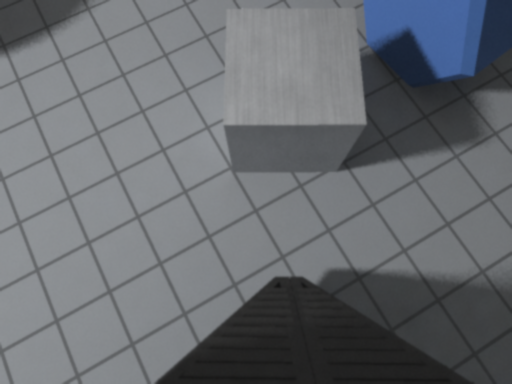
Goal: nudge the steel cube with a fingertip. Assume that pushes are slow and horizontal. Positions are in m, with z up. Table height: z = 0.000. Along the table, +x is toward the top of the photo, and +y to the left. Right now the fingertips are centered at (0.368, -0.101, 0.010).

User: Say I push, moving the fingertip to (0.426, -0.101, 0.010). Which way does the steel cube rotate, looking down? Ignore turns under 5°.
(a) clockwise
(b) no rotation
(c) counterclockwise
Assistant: b
